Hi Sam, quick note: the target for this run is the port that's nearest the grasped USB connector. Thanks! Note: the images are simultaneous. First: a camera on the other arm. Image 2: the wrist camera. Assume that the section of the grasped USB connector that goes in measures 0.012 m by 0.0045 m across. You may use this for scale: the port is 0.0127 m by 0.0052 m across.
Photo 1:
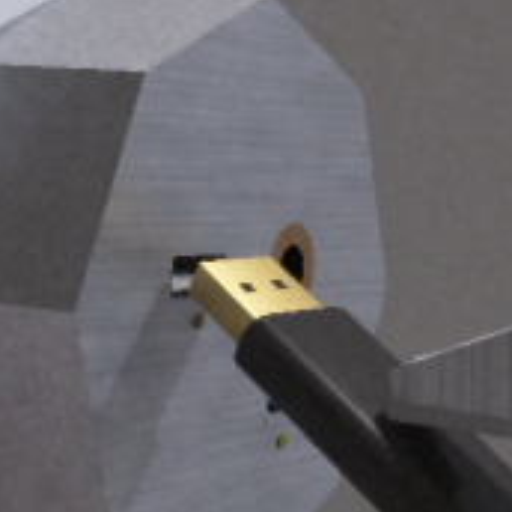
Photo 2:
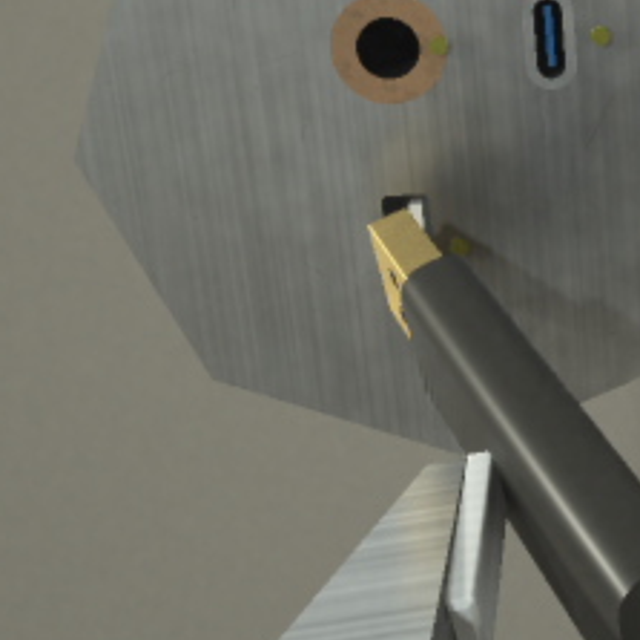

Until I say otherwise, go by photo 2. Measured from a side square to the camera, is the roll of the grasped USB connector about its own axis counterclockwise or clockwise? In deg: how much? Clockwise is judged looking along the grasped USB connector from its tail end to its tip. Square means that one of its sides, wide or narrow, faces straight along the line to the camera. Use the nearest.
clockwise, 15 degrees
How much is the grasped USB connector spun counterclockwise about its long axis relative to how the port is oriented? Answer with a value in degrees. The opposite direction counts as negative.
+7
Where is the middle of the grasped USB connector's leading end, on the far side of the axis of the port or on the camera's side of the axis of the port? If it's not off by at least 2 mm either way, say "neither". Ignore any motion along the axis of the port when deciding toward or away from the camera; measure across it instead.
neither
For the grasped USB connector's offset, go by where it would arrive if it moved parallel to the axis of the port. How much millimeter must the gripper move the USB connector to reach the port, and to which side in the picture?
1 mm to the right
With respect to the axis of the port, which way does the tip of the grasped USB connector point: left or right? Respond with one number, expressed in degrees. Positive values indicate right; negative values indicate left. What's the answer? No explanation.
-33
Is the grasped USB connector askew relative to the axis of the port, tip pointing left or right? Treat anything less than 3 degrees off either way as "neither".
left
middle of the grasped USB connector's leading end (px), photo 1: [228, 273]
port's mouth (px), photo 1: [199, 276]
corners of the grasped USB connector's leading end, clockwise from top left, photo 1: [198, 261], [271, 255], [257, 285], [185, 292]
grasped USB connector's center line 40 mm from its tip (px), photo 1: [446, 490]
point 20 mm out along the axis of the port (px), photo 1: [346, 293]
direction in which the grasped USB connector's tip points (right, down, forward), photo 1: [-0.57, -0.54, 0.62]
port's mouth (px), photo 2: [410, 248]
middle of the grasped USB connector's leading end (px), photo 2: [398, 258]
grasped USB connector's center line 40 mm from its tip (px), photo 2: [586, 526]
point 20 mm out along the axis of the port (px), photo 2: [377, 343]
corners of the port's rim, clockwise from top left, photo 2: [380, 196], [427, 193], [439, 300], [392, 302]
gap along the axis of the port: 4 mm
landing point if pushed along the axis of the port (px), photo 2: [403, 243]
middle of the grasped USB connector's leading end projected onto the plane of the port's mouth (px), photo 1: [202, 270]
